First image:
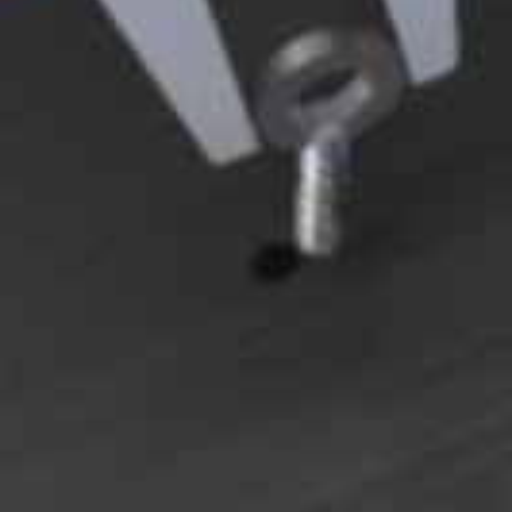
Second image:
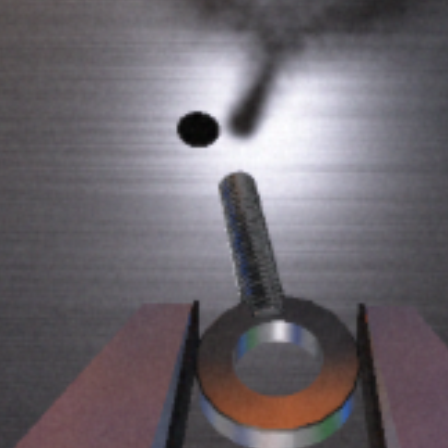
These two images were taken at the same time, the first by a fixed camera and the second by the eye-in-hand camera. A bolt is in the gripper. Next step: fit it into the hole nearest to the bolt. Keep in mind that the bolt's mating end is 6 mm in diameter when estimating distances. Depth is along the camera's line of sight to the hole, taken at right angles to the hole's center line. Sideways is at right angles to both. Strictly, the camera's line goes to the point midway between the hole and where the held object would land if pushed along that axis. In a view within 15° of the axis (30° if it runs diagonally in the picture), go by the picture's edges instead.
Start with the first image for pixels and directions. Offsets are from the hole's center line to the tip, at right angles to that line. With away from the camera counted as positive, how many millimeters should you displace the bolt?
4.2 mm
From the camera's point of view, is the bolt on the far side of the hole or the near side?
The near side
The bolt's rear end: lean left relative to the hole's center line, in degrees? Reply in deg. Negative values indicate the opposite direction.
-12
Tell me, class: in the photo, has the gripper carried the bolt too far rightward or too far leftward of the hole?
It has carried it too far rightward.
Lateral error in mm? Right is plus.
6.7 mm
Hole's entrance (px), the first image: [275, 262]
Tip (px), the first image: [318, 237]
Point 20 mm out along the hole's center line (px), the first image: [245, 182]
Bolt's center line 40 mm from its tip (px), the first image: [327, 58]
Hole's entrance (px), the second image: [198, 130]
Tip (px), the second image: [236, 185]
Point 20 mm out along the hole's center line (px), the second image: [184, 211]
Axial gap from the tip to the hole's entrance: 8.1 mm
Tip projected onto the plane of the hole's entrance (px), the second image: [239, 154]
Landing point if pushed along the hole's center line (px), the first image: [329, 269]
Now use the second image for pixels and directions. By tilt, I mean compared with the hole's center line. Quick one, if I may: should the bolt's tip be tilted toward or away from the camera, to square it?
Away
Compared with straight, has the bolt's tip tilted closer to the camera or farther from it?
Closer to the camera.
